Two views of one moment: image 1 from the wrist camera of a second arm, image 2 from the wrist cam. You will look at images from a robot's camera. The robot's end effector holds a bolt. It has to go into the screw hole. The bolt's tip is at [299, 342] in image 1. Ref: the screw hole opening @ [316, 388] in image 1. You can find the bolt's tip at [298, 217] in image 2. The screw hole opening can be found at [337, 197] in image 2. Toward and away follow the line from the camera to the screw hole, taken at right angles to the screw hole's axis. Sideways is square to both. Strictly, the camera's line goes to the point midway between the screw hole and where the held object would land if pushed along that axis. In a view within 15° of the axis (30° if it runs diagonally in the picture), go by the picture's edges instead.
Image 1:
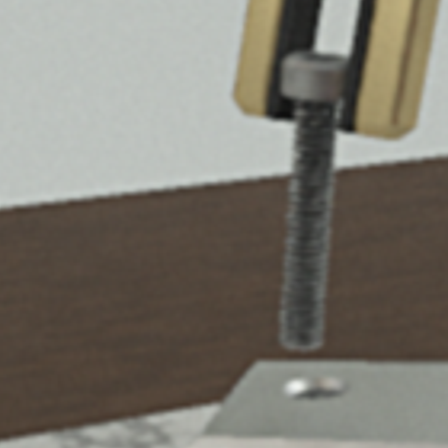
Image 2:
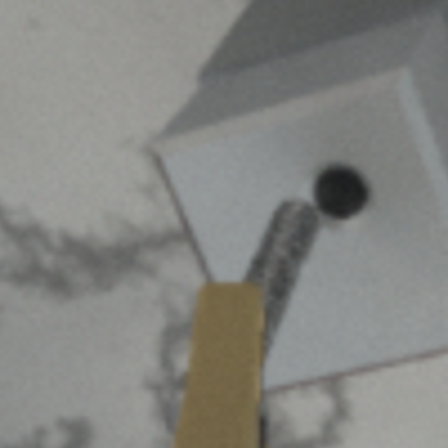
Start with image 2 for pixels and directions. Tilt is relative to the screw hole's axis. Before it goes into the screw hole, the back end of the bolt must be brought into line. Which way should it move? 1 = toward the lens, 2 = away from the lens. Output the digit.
1

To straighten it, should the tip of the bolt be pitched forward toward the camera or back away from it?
The tip should be pitched back away from the camera.
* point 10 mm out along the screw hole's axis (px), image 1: [312, 319]
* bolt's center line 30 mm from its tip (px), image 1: [315, 128]
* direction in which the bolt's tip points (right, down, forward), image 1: [-0.01, 0.93, 0.36]
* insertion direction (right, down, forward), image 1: [0.10, 0.96, 0.26]
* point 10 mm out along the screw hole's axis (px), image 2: [319, 229]
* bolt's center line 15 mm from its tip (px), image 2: [267, 289]
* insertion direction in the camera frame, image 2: [0.22, -0.43, 0.88]
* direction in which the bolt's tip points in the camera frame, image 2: [0.22, -0.56, 0.80]
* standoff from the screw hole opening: 7.6 mm
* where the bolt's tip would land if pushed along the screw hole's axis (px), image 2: [312, 193]
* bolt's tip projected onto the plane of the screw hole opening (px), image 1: [303, 394]

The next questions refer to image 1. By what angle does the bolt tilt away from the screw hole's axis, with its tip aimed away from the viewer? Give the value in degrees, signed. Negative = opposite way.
5

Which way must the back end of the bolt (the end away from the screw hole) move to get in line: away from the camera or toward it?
Away from the camera

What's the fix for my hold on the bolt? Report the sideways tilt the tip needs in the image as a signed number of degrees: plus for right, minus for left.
7°

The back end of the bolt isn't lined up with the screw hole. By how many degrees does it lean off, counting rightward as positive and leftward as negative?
+7°
